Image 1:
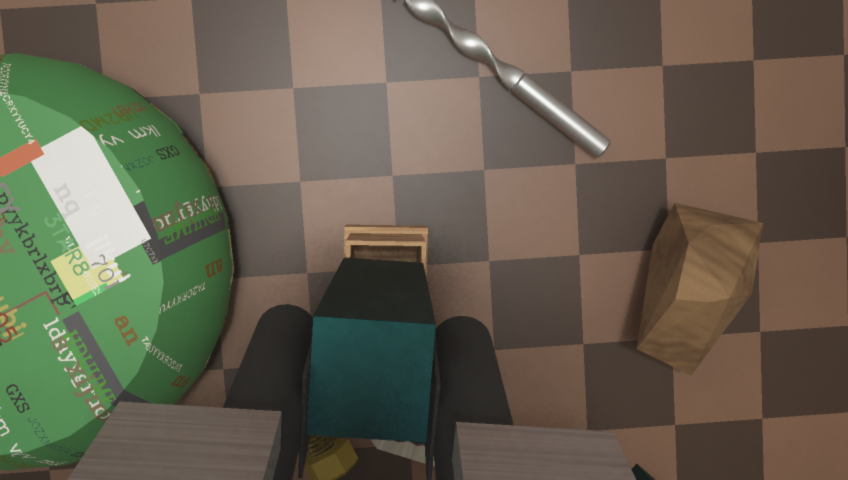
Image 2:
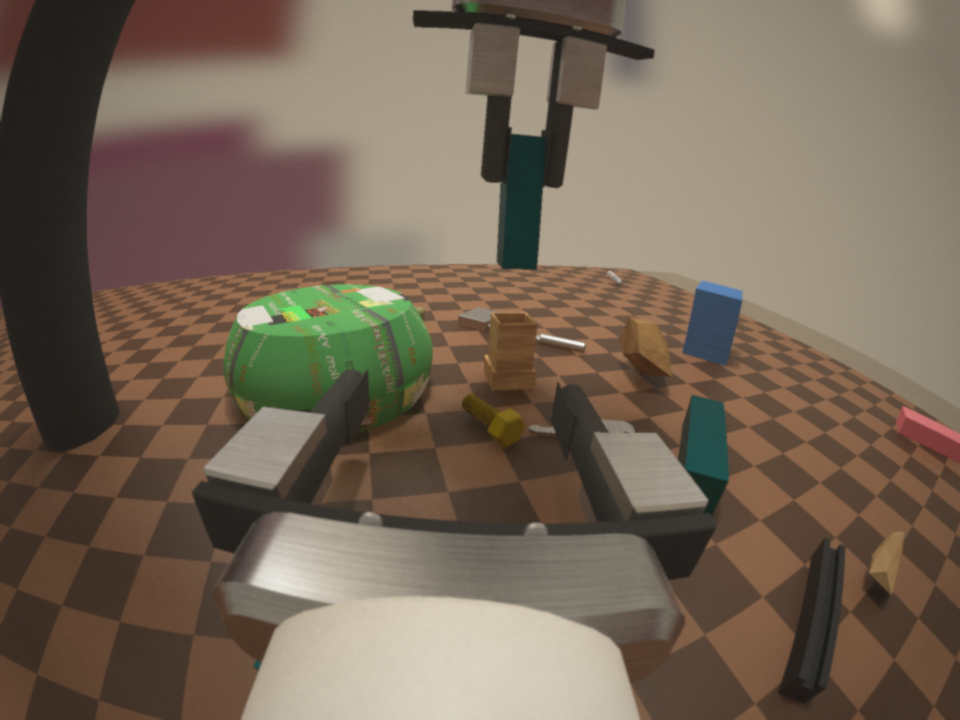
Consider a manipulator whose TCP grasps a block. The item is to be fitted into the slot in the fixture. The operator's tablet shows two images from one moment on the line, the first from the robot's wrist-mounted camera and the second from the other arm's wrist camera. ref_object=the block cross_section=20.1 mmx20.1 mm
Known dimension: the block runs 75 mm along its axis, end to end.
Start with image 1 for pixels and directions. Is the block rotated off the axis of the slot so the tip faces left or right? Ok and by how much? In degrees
Right, 1°

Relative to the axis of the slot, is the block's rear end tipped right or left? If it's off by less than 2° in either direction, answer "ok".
ok
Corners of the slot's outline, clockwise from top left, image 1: (350, 244), (421, 246), (420, 316), (349, 315)
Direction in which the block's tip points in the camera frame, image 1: [-0.02, -0.12, 0.99]
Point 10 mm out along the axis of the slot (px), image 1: (385, 285)
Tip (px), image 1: (380, 299)

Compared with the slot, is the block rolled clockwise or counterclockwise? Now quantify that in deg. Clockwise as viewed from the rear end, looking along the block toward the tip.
Clockwise, 3°
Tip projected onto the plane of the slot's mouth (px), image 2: (511, 318)
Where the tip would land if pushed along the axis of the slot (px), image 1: (381, 282)
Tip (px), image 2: (516, 265)
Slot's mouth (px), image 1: (385, 280)
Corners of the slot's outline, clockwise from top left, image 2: (493, 313), (524, 313), (535, 323), (500, 323)
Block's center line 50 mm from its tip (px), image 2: (521, 180)

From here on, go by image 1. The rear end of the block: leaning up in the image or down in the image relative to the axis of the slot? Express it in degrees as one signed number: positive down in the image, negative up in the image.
1
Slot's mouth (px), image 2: (513, 318)
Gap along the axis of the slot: 32 mm
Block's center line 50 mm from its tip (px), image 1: (375, 344)
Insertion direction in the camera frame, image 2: [-0.05, 0.92, 0.38]
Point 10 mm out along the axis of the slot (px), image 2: (514, 302)
